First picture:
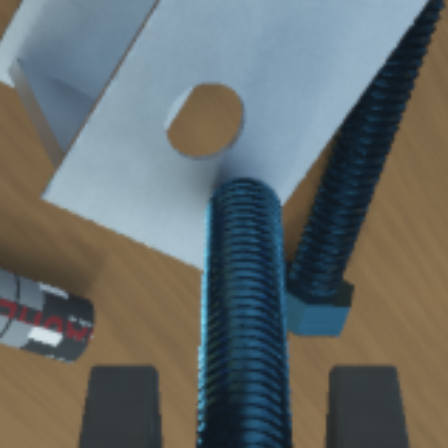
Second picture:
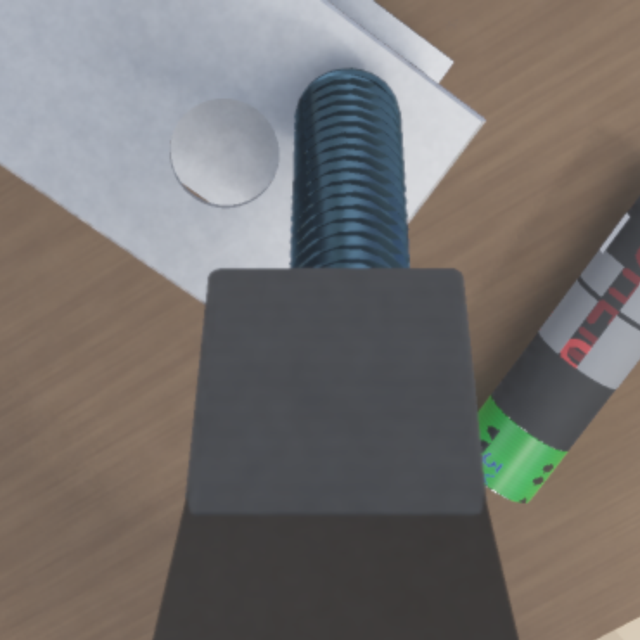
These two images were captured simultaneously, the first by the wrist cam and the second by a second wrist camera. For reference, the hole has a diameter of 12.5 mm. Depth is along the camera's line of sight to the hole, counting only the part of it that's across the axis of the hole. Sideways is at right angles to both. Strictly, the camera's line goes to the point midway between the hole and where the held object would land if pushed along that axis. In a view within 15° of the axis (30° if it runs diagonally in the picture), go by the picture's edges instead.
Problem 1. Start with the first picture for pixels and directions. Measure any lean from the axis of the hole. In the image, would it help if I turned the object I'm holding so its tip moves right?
No
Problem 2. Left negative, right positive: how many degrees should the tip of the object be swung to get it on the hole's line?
-17°
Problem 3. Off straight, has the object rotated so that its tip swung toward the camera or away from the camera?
Away from the camera
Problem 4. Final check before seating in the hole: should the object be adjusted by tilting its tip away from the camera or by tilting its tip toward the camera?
It should be adjusted by tilting its tip 11° toward the camera.
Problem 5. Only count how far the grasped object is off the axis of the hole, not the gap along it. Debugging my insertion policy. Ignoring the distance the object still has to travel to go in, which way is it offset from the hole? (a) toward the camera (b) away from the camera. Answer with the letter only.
b
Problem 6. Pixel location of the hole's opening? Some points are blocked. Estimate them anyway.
(206, 122)
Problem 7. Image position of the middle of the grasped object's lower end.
(244, 208)
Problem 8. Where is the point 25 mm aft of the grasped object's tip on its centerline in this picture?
(244, 298)
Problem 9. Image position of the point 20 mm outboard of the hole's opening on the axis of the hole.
(252, 185)
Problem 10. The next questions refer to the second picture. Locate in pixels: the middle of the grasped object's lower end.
(348, 113)
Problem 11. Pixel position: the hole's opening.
(224, 153)
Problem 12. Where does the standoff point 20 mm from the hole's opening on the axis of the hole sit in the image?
(213, 191)
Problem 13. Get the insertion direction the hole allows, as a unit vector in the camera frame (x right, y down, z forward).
[-0.01, -0.37, 0.93]
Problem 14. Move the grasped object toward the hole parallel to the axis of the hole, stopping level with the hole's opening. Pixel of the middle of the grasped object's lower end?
(347, 108)
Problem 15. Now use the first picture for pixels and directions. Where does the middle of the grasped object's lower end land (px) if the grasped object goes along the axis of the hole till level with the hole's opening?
(237, 199)
